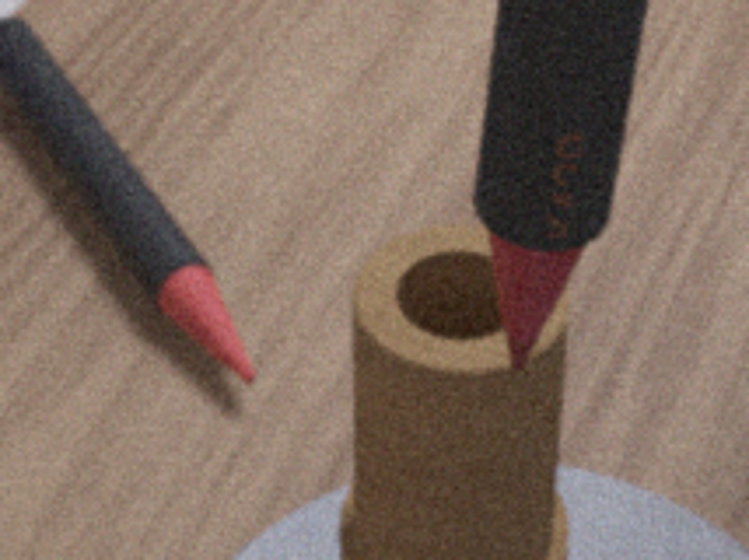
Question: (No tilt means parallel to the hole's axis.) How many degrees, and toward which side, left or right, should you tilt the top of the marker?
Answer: 4 degrees, left
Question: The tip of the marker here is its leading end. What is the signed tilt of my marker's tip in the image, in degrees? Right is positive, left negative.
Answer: -4°
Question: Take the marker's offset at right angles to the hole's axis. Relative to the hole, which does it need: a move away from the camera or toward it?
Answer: away
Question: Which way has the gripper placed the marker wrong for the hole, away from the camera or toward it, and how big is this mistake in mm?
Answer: Toward the camera, 11.5 mm.
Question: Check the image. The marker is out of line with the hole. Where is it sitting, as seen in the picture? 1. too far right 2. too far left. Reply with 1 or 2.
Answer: 1
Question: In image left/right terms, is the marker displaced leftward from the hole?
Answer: No
